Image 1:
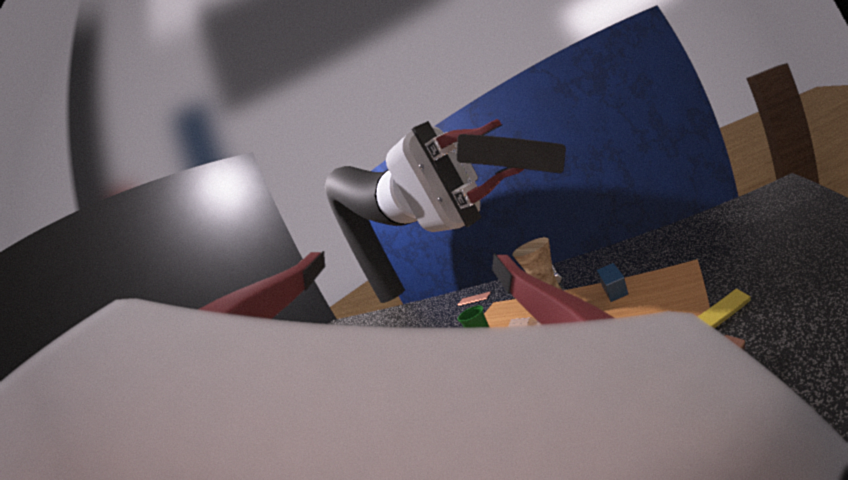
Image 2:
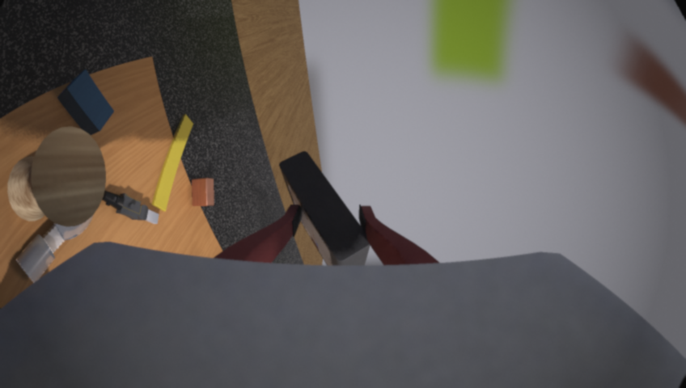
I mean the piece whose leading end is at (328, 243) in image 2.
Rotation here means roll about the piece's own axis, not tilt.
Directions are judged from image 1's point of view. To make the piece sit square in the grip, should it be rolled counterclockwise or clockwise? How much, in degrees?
Counterclockwise, 32°
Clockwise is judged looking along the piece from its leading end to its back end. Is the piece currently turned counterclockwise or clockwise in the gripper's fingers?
Clockwise
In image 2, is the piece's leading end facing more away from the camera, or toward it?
Away
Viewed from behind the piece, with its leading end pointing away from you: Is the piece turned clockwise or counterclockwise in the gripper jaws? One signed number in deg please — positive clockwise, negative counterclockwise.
-32
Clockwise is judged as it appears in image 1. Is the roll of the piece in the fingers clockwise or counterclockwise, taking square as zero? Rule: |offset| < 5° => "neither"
Clockwise
